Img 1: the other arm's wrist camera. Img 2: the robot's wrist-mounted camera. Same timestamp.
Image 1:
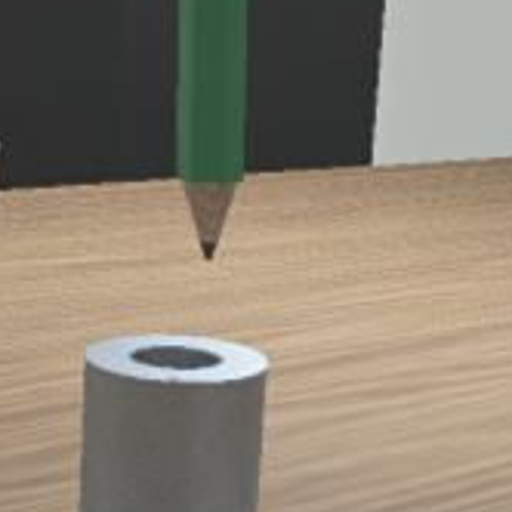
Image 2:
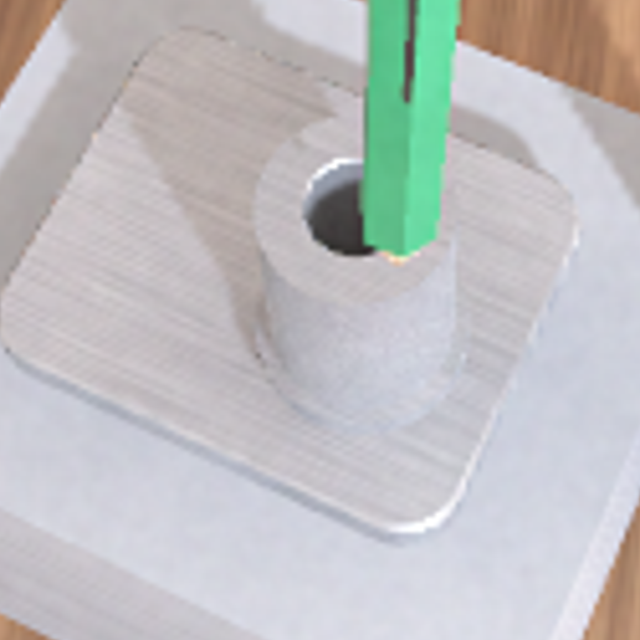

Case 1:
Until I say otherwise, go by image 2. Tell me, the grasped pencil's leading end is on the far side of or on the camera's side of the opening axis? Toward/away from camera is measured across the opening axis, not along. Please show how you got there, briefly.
Image 2: lower end at (396, 263), opening at (355, 207)
Image 1: lower end at (208, 260), opening at (176, 357)
Let g be the gap along the axis, d the offset away from image 2's camera, and s the offset to the right in image 2
s ≈ 4.5 mm
In image 2 it looks -6.5 mm out along the axis: 0.41 g + 0.91 d - 0.02 s = -6.5
In image 1 it looks 13.7 mm out along the axis: 0.97 g - 0.2 d + 0.15 s = 13.7
Solving: g = 11.0 mm, d = -12.0 mm
Final answer: camera's side
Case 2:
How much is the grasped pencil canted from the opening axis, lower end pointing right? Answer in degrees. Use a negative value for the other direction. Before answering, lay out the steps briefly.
Lower end at (396, 263)
50 mm back along its center line: (409, 46)
If it were straight, that would be at (391, 52)
The difference has a component of 18.8 px right
At about 10.51 px/mm, that's 18.8 / 10.51 = 1.8 mm
Its rear end leans asin(1.8 / 50) = 2° that way, so its lower end points left
Final answer: -2
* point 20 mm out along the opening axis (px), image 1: (183, 209)
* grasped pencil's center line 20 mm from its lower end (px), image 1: (211, 115)
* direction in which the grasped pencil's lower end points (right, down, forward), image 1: [-0.03, 0.96, 0.28]
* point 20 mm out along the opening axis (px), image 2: (351, 132)
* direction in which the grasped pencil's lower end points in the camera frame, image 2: [-0.02, 0.58, 0.81]
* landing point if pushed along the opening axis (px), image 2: (397, 300)
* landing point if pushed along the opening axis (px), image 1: (204, 337)
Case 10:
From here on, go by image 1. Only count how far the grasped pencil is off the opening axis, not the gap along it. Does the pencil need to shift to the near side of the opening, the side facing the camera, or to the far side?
near
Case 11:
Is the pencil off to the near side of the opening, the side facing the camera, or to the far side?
far
